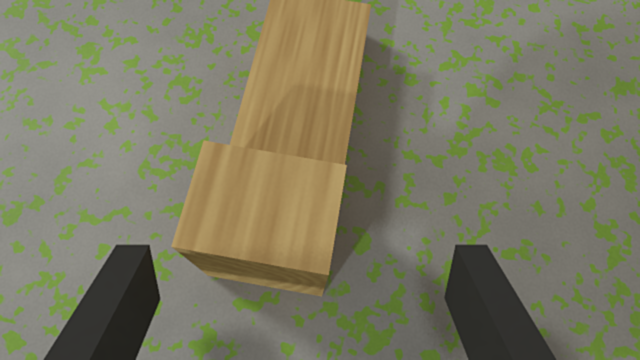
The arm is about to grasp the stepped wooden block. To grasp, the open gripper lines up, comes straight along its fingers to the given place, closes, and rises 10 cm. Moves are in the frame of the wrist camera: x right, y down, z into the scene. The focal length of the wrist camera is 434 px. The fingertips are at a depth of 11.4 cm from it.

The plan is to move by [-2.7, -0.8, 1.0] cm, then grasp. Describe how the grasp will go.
It's held firmly, and lifts cleanly.

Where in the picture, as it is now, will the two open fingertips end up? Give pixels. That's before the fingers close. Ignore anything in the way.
[74, 233] and [343, 233]
